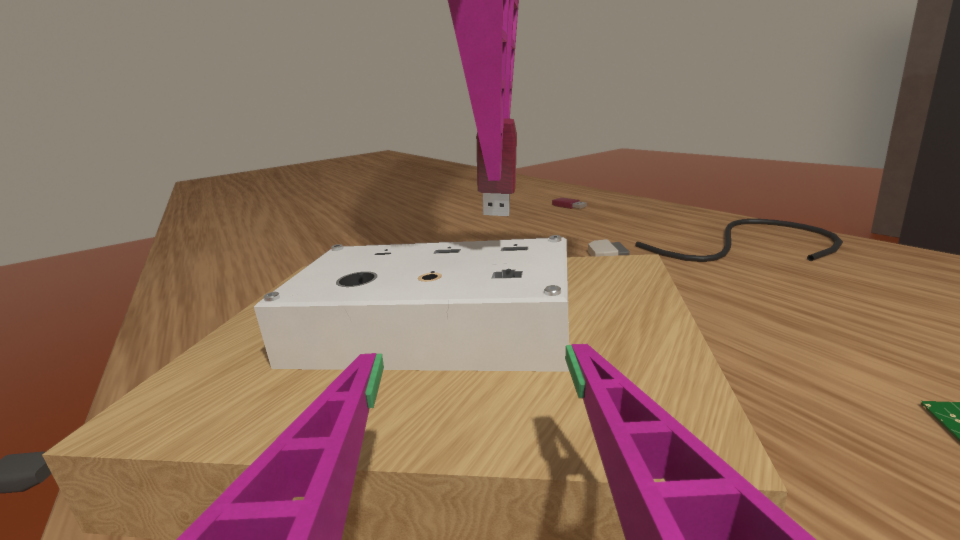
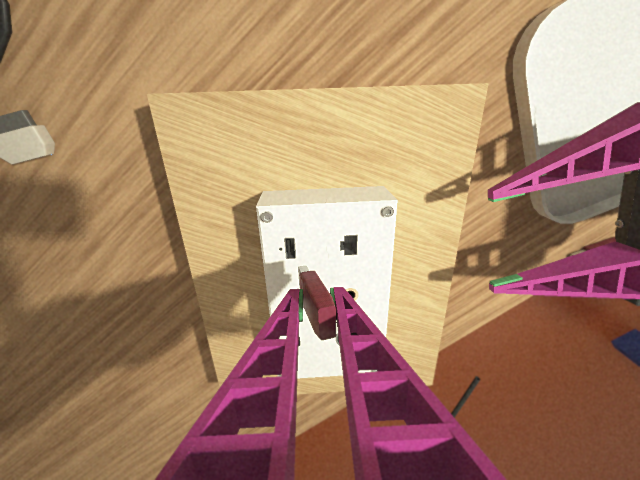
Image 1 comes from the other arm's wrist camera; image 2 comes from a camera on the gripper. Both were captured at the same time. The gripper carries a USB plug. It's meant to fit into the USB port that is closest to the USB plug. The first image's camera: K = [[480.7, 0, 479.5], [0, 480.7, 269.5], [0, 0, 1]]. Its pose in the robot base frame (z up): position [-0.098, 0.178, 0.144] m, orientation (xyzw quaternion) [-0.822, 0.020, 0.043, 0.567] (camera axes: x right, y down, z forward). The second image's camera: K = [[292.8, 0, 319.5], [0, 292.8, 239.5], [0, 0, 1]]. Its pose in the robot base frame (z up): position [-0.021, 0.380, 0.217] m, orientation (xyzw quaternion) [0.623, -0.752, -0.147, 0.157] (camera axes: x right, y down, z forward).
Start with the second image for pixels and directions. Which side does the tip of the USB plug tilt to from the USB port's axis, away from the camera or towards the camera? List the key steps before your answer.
Tip at (302,276)
30 mm back along its center line: (318,305)
If it were straight, that would be at (302,314)
The difference has a component of 7.7 px towards the camera
At about 1.95 px/mm, that's 7.7 / 1.95 = 3.9 mm
Its rear end leans asin(3.9 / 30) = 7° that way, so its tip points away from the camera
=> Away
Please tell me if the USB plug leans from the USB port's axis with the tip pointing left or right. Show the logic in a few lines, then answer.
Tip at (302,276)
30 mm back along its center line: (318,305)
If it were straight, that would be at (302,314)
The difference has a component of 15.0 px right
At about 2.4 px/mm, that's 15.0 / 2.4 = 6.2 mm
Its rear end leans asin(6.2 / 30) = 12° that way, so its tip points left
=> Left
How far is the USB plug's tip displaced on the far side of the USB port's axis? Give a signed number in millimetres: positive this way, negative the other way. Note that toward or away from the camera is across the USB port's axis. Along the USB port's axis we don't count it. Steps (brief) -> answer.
The second image: tip at (302,276), USB port at (290,248)
The first image: tip at (496,213), USB port at (514,248)
Let g be the gap along the axis, d the offset away from the second image's camera, and s the offset to the right in the second image
s ≈ 7.3 mm
In the second image it looks 13.7 mm out along the axis: 0.44 g + 0.89 d - 0.04 s = 13.7
In the first image it looks 16.9 mm out along the axis: 0.95 g + 0.07 d - 0.31 s = 16.9
Solving: g = 19.7 mm, d = 6.0 mm
=> 6.0
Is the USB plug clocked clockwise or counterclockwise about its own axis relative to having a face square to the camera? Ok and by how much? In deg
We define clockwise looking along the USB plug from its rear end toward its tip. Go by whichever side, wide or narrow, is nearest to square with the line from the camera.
21° clockwise
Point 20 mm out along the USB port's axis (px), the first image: (511,208)
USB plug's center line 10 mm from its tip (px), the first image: (496,193)
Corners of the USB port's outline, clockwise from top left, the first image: (502,247), (527,246), (526,249), (501,250)
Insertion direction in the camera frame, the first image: [0.09, 0.93, 0.35]
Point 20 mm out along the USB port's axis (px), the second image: (288,266)
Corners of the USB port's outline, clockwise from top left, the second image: (285,238), (293,238), (295,257), (286,258)
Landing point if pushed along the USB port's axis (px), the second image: (302,258)
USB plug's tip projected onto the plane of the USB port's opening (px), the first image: (499,253)
